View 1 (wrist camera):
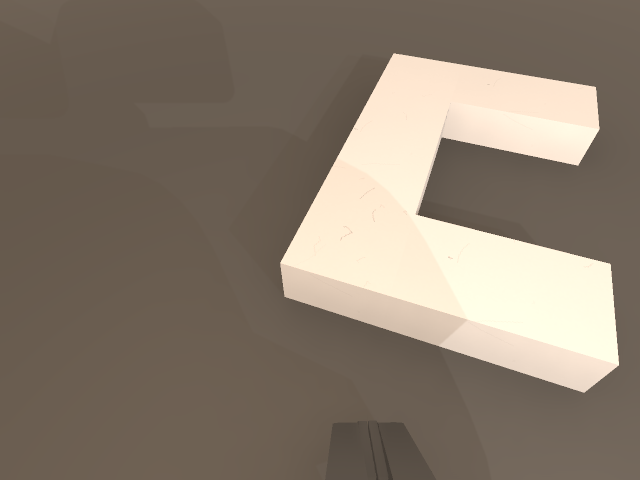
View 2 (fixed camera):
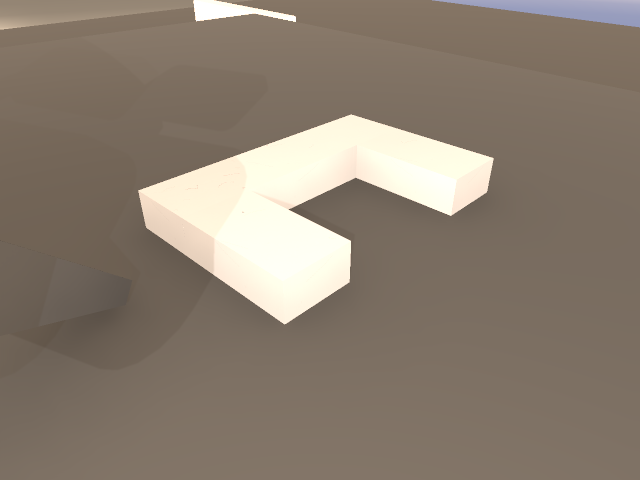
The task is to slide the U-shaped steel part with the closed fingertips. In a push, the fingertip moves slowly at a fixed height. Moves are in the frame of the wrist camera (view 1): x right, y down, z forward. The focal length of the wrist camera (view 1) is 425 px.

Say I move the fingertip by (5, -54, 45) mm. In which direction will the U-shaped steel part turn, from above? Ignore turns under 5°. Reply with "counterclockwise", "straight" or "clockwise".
clockwise
